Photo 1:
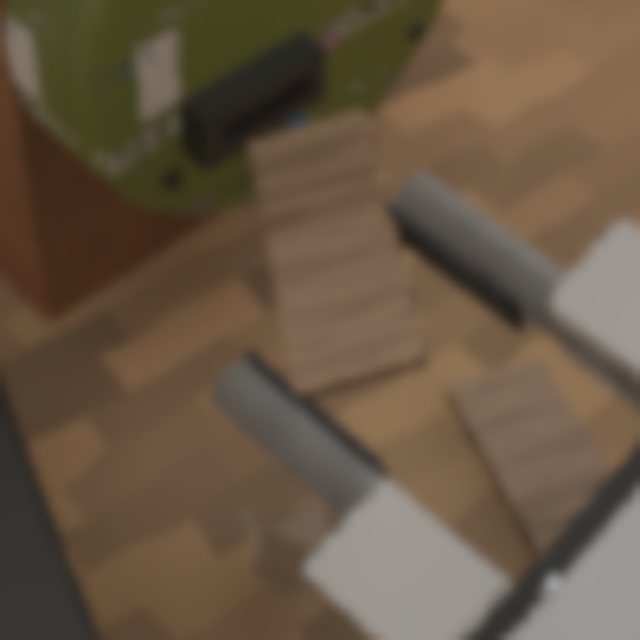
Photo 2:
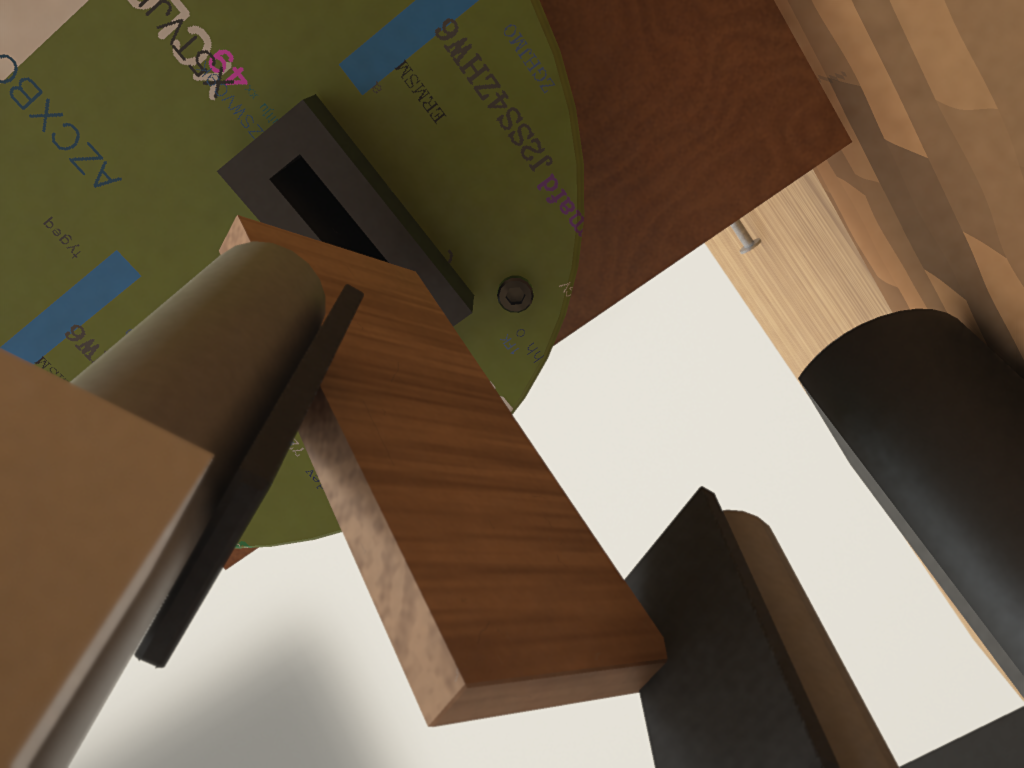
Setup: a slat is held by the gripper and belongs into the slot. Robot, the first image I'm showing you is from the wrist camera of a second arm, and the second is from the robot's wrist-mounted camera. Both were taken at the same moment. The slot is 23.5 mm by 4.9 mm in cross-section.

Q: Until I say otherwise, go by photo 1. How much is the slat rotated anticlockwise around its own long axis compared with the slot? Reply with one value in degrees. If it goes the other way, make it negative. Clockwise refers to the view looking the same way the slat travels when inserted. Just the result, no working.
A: 22
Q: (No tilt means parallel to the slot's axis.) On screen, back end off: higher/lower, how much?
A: Lower, 32°
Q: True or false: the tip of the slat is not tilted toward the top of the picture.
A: False
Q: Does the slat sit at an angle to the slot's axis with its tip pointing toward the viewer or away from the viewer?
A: Away
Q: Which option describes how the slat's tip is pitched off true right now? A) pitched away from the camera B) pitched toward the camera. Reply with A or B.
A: A
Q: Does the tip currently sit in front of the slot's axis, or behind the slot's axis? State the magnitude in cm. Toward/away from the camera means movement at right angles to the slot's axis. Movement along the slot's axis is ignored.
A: Behind, 0.04 cm
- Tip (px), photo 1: (309, 131)
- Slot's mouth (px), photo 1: (267, 109)
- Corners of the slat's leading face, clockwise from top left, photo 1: (248, 143), (363, 107), (369, 120), (256, 156)
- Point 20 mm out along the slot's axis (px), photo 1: (339, 161)
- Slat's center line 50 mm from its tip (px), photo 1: (357, 355)
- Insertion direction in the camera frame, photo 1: [-0.70, -0.52, 0.49]
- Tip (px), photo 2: (324, 260)
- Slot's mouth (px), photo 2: (349, 244)
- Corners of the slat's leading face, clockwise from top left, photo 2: (236, 213), (415, 270), (396, 300), (218, 249)
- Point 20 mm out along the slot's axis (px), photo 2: (316, 292)
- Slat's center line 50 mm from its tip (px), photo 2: (535, 632)
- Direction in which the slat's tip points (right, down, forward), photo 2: [-0.46, -0.65, 0.61]
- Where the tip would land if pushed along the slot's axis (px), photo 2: (340, 238)
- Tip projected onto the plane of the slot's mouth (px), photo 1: (272, 105)
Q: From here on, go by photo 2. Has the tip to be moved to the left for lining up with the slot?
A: No
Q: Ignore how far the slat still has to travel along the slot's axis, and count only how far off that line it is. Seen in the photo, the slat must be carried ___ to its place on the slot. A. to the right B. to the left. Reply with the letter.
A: A
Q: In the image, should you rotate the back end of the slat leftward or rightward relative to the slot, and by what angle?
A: Leftward, 26°
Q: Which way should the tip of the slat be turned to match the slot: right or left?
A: Right
